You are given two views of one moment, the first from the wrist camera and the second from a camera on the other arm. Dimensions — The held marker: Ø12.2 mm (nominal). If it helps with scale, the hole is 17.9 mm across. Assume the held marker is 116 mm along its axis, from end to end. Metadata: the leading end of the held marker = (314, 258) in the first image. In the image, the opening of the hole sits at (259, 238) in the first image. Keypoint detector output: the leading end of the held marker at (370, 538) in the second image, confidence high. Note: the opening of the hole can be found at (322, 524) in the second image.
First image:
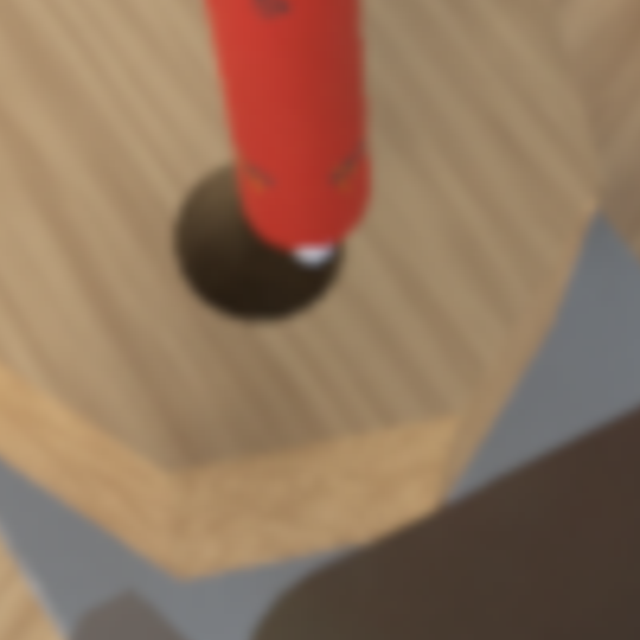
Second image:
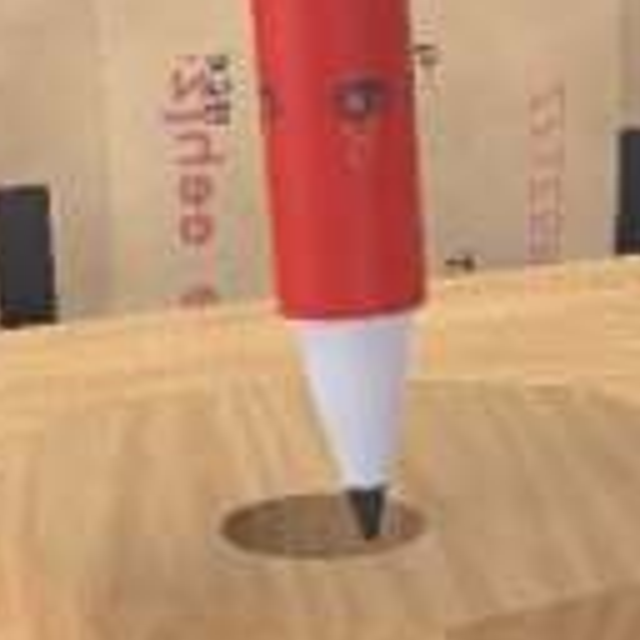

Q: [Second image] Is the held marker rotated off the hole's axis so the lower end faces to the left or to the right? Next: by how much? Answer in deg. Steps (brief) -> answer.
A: Lower end at (370, 538)
30 mm back along its center line: (342, 175)
If it were straight, that would be at (364, 175)
The difference has a component of 21.8 px to the left
At about 12.73 px/mm, that's 21.8 / 12.73 = 1.7 mm
Its top leans asin(1.7 / 30) = 3° that way, so its lower end points to the right
Final answer: 3° right
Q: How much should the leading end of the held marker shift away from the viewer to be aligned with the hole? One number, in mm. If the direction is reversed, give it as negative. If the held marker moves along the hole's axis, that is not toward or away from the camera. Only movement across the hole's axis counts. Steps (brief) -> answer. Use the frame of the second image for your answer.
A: The second image: lower end at (370, 538), hole at (322, 524)
The first image: lower end at (314, 258), hole at (259, 238)
Let g be the gap along the axis, d the offset away from the second image's camera, and s the offset to the right in the second image
s ≈ 4.0 mm
In the second image it looks -1.2 mm out along the axis: 0.95 g + 0.32 d = -1.2
In the first image it looks -1.9 mm out along the axis: 0.34 g + 0.84 d + 0.43 s = -1.9
Solving: g = 0.2 mm, d = -4.4 mm
Final answer: +4.4
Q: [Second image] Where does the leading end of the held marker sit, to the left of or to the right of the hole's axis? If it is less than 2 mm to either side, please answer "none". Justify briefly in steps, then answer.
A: Lower end at (370, 538), hole at (322, 524)
Gap along the axis ≈ 0.2 mm
Pushed straight in, it lands at (370, 540)
Its miss has a component of 47.2 px to the right
Scale that way ≈ 11.78 px/mm
Offset = 47.2 / 11.78 = 4.0 mm
Final answer: Right
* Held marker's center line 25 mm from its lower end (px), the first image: (303, 168)
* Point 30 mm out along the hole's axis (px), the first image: (260, 125)
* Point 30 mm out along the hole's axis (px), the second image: (314, 169)
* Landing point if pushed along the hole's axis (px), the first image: (314, 259)
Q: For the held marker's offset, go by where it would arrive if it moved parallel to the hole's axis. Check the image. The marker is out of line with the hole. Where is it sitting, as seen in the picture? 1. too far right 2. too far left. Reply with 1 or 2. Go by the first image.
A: 1
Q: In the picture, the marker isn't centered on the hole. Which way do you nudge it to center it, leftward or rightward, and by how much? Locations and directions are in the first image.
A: Leftward, 5.7 mm
